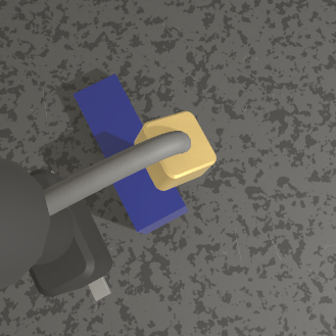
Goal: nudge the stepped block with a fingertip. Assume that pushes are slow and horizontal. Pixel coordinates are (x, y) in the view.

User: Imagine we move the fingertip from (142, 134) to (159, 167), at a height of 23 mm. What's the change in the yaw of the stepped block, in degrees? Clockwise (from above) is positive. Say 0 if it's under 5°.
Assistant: 11
